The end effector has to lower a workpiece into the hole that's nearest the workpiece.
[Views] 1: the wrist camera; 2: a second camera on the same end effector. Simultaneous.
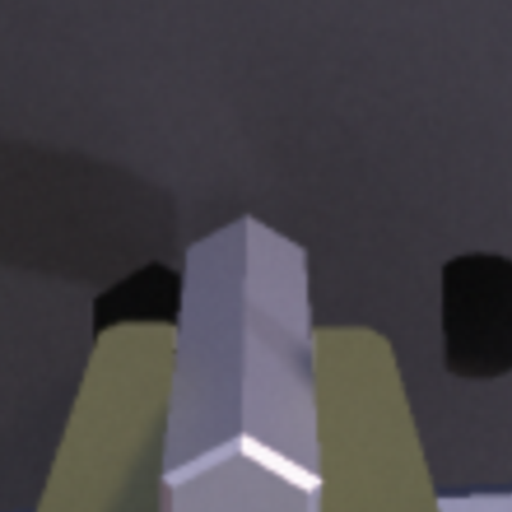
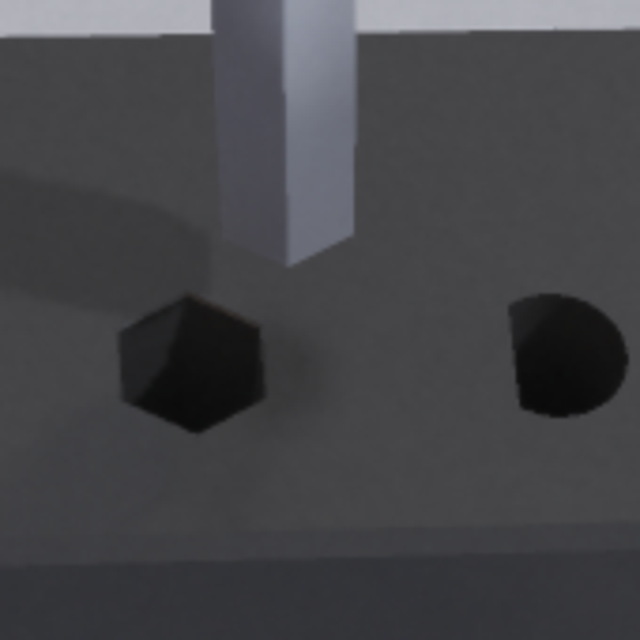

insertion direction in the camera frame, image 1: [-0.10, -0.17, 0.98]
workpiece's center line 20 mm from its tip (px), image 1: (243, 361)
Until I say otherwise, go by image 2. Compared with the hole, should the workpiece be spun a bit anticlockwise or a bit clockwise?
anticlockwise
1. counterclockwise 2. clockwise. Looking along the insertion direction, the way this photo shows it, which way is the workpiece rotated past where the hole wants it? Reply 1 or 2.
2
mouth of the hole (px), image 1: (157, 333)
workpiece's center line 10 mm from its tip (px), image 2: (284, 45)
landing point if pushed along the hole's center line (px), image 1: (237, 258)
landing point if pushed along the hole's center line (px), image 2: (279, 293)
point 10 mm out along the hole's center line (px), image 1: (167, 376)
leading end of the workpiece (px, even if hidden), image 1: (245, 280)
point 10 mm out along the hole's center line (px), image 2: (199, 215)
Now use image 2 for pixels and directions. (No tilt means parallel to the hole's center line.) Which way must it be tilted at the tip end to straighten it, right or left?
left
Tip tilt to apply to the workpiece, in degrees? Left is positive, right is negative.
+4.7°
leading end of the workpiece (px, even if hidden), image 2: (287, 212)
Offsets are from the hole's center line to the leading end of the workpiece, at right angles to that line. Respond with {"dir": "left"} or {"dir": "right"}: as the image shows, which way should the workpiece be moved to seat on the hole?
{"dir": "left"}
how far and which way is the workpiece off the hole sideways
3.9 mm right
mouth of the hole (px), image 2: (191, 362)
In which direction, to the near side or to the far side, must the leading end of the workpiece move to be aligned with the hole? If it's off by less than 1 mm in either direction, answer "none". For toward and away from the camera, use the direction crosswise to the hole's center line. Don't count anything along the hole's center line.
near side
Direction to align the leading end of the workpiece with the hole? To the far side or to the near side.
near side
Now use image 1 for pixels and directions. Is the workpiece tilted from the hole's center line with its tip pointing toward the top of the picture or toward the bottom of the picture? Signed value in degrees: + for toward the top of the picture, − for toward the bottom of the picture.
-1.0
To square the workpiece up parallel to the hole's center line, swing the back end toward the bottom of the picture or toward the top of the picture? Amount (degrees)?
1.0° down
